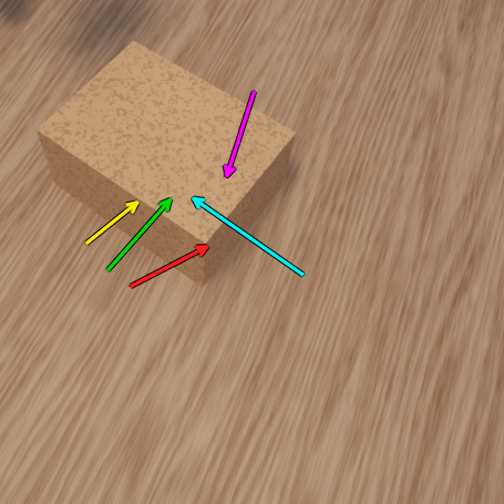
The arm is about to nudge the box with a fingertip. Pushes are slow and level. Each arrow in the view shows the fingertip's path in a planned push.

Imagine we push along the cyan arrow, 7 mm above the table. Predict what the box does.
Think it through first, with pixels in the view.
The push goes from [302, 274] to [193, 198].
In the view, it goes mostly left.
The center of mass is at [167, 160]. Projected to the push's height, it's at [167, 179].
The push's line passes through the center of mass.
Pushing left, through the center of mass, slides it with almost no turn.
Answer: It slides along with almost no turn.
